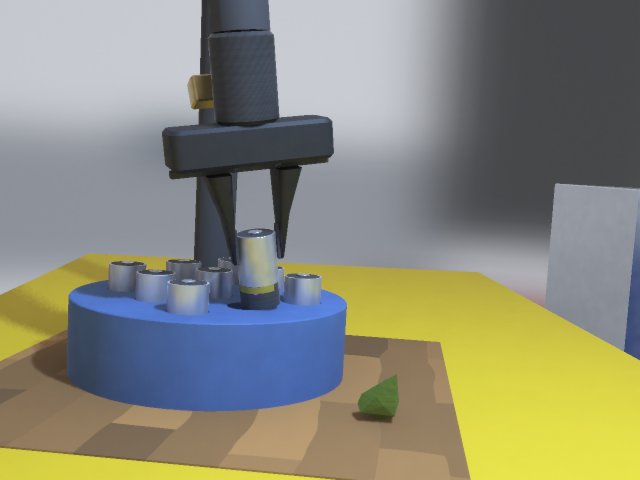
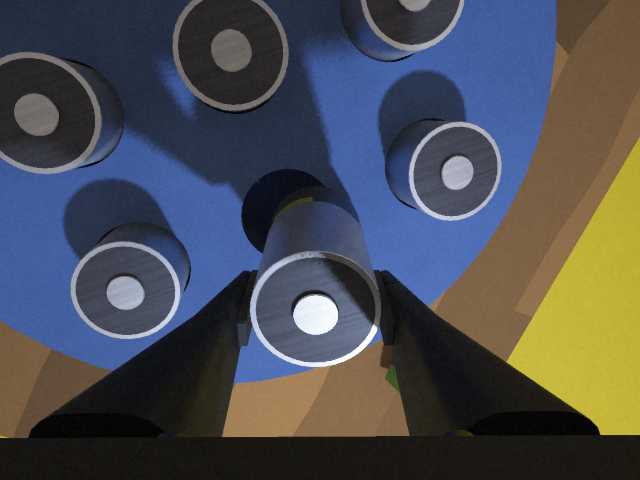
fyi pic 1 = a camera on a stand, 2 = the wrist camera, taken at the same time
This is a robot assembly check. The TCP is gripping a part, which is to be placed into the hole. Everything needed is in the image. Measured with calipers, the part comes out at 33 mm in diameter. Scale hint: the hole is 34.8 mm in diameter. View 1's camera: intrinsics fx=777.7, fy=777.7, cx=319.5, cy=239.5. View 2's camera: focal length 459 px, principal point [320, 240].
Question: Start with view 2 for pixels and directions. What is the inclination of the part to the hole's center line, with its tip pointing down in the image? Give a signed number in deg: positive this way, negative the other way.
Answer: -6
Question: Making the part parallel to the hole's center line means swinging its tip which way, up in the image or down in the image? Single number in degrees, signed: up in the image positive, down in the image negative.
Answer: -6
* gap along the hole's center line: 3 mm
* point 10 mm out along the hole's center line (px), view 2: [291, 221]
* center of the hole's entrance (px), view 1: [247, 306]
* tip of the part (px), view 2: [315, 229]
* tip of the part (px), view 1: [260, 303]
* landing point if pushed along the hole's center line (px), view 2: [314, 227]
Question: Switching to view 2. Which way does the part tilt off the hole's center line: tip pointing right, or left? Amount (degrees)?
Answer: right, 9 deg
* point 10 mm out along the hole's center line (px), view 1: [248, 294]
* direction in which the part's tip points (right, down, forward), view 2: [-0.01, -0.36, 0.93]
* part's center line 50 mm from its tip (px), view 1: [256, 245]
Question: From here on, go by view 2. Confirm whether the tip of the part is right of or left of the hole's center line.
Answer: right
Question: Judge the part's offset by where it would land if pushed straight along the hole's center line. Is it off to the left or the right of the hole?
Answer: right
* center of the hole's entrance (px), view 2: [288, 215]
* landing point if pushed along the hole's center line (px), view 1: [260, 307]
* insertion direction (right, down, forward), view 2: [-0.16, -0.26, 0.95]
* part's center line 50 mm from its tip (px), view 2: [315, 291]
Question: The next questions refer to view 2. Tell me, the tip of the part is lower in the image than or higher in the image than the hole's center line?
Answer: lower
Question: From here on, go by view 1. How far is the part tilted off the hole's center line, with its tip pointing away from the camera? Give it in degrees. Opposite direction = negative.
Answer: 8
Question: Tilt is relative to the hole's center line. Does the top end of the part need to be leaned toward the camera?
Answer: No
